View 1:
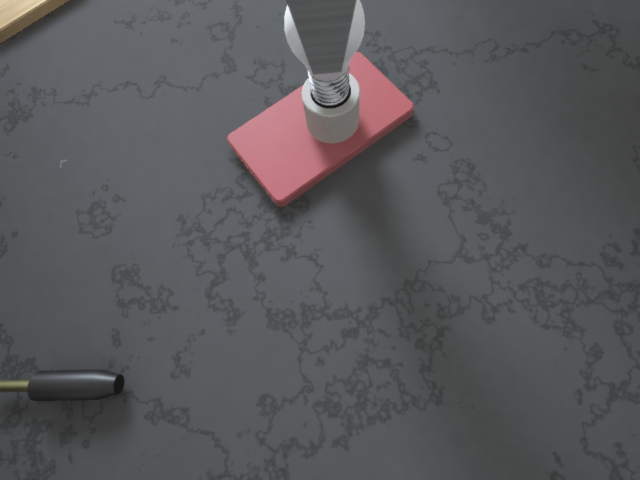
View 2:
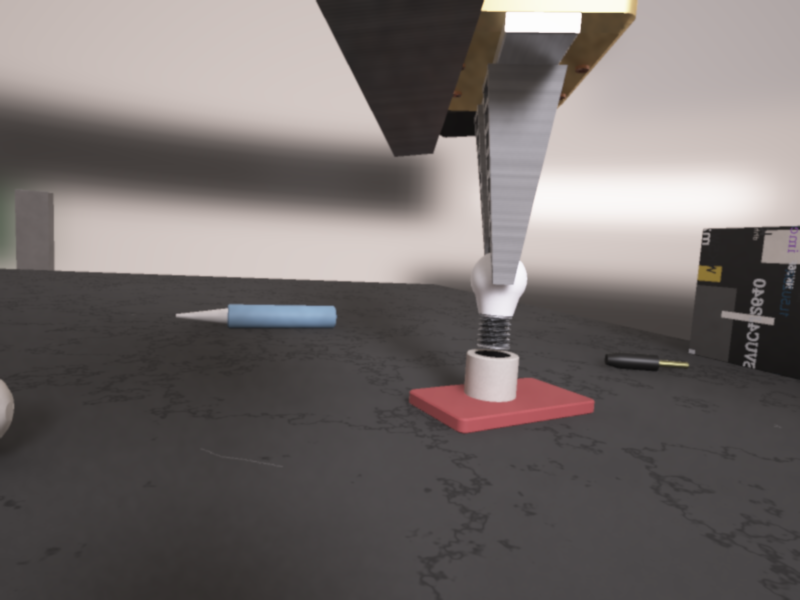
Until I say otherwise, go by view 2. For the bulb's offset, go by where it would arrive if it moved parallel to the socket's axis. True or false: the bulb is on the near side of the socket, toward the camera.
False
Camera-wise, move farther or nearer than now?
Nearer
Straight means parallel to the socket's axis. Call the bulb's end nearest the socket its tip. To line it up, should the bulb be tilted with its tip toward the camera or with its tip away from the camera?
Tilt it 4.2° with its tip away from the camera.
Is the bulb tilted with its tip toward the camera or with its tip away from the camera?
It's tilted 4.2° with its tip toward the camera.
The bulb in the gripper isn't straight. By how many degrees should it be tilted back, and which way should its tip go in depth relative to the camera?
4.2°, tip away from the camera
